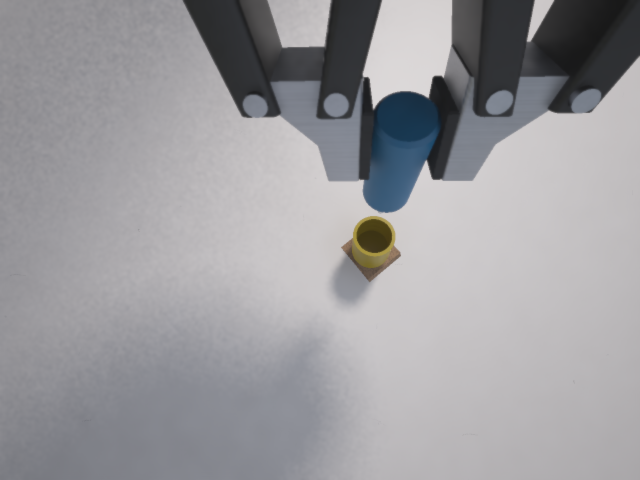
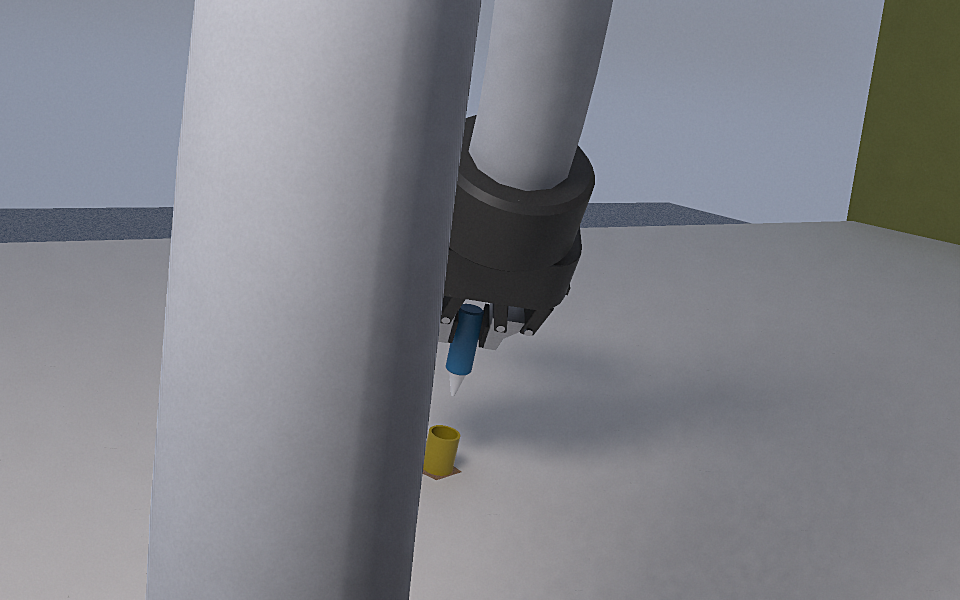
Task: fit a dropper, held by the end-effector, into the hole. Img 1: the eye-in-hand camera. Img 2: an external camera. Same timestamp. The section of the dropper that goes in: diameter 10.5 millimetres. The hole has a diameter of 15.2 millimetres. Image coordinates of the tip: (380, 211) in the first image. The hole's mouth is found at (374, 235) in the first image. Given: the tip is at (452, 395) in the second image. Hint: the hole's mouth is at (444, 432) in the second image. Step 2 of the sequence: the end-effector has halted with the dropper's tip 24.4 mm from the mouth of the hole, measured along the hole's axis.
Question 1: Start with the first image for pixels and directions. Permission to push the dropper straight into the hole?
Yes. It's lined up and straight, so push it straight in.
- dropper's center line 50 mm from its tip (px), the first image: (405, 123)
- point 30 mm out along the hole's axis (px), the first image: (381, 208)
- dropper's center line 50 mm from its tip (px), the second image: (470, 312)
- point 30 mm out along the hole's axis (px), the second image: (455, 385)
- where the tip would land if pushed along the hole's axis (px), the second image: (444, 434)
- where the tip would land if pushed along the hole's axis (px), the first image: (374, 232)
